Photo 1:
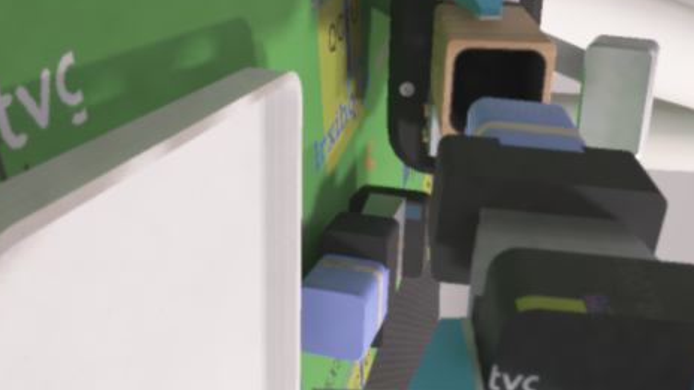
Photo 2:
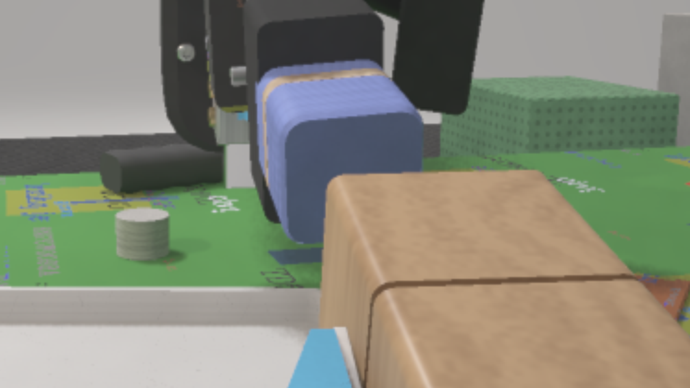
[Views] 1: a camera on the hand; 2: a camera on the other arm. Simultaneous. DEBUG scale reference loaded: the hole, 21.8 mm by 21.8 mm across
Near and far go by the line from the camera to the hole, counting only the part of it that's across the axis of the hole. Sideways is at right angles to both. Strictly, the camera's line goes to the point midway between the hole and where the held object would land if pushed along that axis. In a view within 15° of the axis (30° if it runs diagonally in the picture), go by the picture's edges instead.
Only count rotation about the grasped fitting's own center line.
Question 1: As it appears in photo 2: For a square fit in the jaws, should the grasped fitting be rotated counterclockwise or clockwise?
Clockwise

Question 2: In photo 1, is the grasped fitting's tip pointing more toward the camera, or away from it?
Away

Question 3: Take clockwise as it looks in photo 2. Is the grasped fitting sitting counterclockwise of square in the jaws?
Yes
